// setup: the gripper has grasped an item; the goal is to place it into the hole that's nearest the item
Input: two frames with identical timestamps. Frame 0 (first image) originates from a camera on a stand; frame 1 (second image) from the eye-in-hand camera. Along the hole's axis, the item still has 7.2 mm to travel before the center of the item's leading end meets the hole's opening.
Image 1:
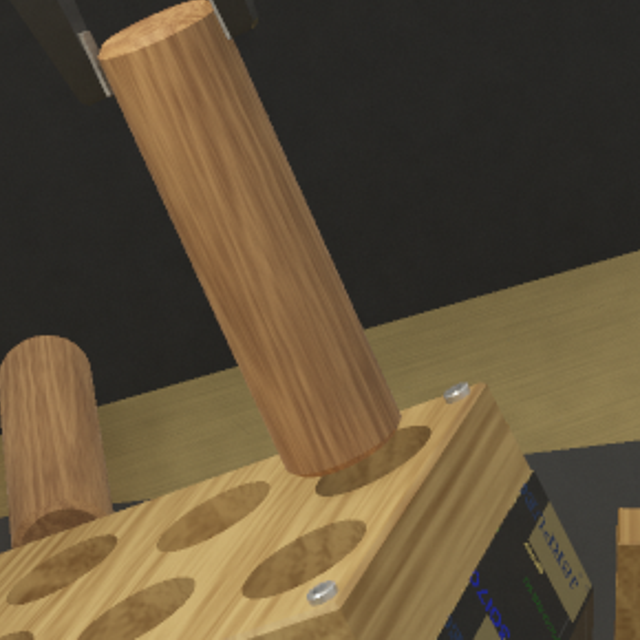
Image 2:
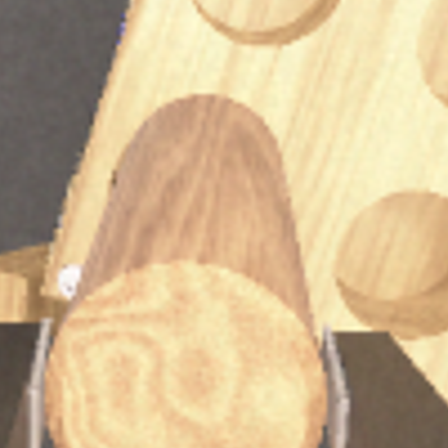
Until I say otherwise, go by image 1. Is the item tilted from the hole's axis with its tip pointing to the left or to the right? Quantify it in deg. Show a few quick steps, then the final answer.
Tip at [346, 448]
50 mm back along its center line: [259, 254]
If it were straight, that would be at [249, 257]
The difference has a component of 10.2 px to the right
At about 4.47 px/mm, that's 10.2 / 4.47 = 2.3 mm
Its back end leans asin(2.3 / 50) = 3° that way, so its tip points to the left
So: left, 3°
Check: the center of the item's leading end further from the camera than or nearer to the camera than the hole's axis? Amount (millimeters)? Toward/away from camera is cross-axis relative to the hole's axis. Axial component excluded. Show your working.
Image 1: tip at [346, 448], hole at [373, 460]
Image 2: tip at [204, 169], hole at [188, 193]
Let g be the gap along the axis, d the offset away from image 1's camera, and s the offset to the right in image 1
s ≈ -4.1 mm
In image 1 it looks 5.2 mm out along the axis: 0.96 g + 0.29 d = 5.2
In image 2 it looks -4.2 mm out along the axis: 0.26 g + 0.96 d + 0.13 s = -4.2
Solving: g = 7.2 mm, d = -5.8 mm
So: nearer, 5.8 mm
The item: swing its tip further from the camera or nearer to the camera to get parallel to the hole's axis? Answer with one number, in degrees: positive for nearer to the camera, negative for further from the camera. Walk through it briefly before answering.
If it were straight, the item would be seen about 74° from end-on
It's seen about 72° from end-on
Its back end leans 74 - 72 = 2° nearer to the camera, so its tip points further from the camera
So: 2
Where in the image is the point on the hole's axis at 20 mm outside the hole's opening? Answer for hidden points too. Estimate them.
[334, 385]
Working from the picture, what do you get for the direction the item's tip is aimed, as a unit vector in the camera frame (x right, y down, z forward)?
[0.39, 0.91, 0.14]
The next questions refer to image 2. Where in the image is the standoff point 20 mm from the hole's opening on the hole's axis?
[190, 224]
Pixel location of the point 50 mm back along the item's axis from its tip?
[197, 245]
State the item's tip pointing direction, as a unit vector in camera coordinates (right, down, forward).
[0.07, -0.16, 0.98]
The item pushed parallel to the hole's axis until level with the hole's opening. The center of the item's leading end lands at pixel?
[203, 160]
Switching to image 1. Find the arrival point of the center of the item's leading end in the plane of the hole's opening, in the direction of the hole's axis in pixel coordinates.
[360, 475]
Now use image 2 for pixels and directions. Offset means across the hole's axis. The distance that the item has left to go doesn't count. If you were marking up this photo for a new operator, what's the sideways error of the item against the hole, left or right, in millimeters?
Right, 2.8 mm
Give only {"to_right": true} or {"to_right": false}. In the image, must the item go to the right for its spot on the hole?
{"to_right": false}
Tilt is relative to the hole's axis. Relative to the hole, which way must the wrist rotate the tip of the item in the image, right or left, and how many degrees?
Left, 3 degrees
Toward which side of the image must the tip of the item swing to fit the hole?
Left
